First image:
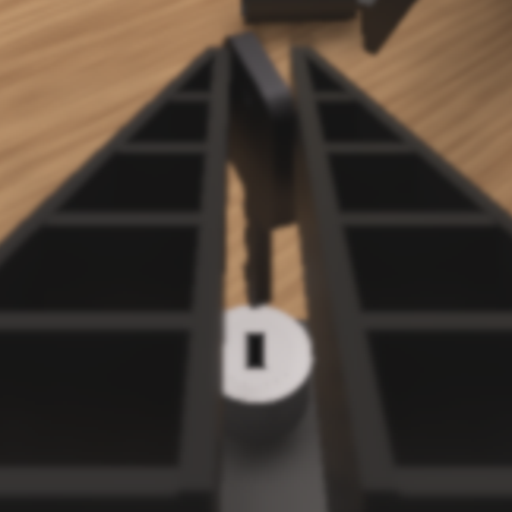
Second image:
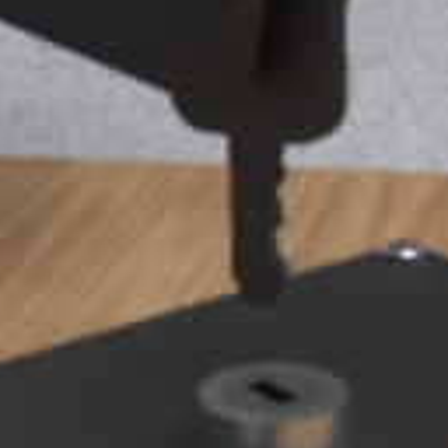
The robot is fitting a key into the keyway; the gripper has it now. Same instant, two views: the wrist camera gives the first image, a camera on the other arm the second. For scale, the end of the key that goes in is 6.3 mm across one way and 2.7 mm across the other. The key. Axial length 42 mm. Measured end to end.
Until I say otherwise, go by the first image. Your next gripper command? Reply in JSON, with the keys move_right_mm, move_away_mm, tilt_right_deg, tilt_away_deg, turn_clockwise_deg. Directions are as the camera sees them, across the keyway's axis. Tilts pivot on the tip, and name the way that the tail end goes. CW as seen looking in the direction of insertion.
{"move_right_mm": -0.1, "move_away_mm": 1.5, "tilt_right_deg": 1, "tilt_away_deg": 1, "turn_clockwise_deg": 19}
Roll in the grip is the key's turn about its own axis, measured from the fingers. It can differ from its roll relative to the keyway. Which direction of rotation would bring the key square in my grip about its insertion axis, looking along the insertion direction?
Clockwise
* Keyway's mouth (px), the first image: (255, 350)
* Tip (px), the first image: (257, 303)
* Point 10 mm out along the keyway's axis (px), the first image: (256, 297)
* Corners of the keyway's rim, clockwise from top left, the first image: (244, 332), (265, 332), (266, 370), (244, 370)
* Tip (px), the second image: (261, 304)
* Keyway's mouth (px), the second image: (272, 392)
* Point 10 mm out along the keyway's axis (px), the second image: (270, 310)
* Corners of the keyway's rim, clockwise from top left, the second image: (243, 386), (265, 379), (302, 397), (280, 405)
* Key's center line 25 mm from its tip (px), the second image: (256, 92)
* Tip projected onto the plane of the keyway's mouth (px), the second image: (264, 388)
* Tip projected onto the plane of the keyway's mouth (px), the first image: (255, 359)
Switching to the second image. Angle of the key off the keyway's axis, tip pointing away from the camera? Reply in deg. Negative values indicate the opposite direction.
-2
